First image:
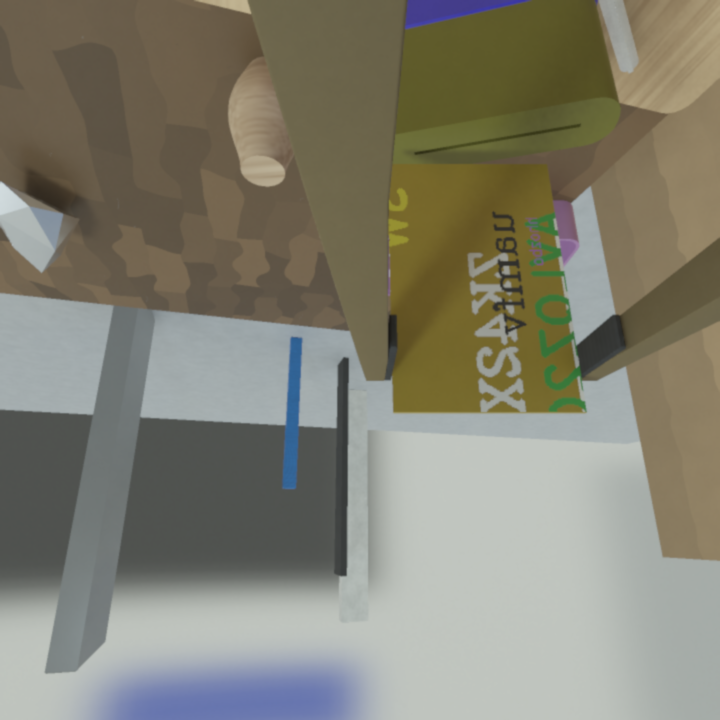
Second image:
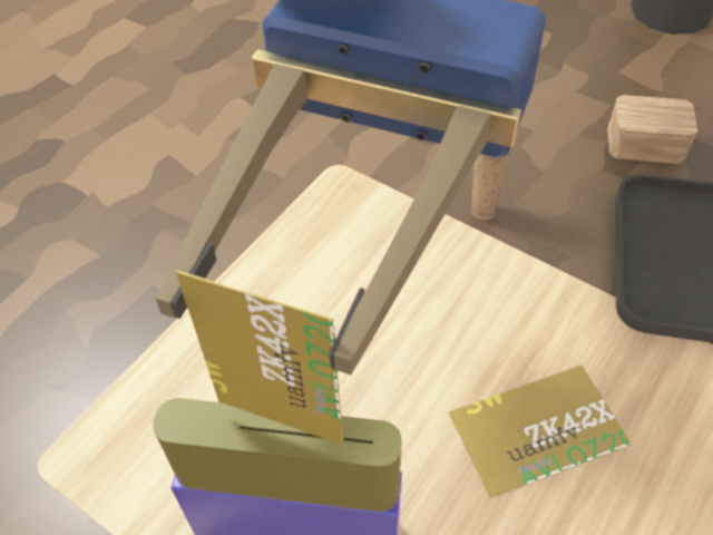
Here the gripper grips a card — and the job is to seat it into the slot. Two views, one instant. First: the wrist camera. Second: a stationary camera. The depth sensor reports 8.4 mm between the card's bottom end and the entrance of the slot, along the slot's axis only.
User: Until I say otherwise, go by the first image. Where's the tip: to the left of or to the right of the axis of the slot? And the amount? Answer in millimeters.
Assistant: 9.8 mm left
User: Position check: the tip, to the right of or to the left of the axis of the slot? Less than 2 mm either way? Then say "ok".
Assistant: Left
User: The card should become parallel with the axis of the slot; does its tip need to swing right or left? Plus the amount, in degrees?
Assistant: 0°
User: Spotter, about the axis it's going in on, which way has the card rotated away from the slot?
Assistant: Clockwise
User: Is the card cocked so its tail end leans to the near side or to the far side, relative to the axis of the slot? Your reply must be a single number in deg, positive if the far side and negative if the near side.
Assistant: 0
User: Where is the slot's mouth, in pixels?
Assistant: x=494, y=140
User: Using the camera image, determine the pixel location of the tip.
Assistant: x=466, y=164
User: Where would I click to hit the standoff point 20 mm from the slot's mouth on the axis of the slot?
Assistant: x=500, y=188
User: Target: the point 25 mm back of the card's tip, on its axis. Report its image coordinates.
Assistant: x=472, y=227
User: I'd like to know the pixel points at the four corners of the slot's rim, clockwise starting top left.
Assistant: x=416, y=151, x=578, y=123, x=577, y=127, x=417, y=154
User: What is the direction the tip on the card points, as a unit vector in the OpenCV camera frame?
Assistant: [0.00, -0.94, 0.33]
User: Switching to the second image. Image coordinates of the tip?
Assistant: x=279, y=422
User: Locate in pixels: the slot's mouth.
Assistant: x=305, y=434
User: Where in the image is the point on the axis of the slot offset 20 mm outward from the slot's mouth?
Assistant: x=301, y=411
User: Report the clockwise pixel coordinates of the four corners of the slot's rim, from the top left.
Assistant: x=241, y=425, x=371, y=440, x=370, y=443, x=241, y=429
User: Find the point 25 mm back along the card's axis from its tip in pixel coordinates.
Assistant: x=273, y=391
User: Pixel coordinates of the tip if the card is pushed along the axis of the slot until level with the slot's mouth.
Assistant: x=281, y=431
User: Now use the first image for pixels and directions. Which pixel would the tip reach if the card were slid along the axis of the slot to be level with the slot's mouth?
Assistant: x=465, y=144
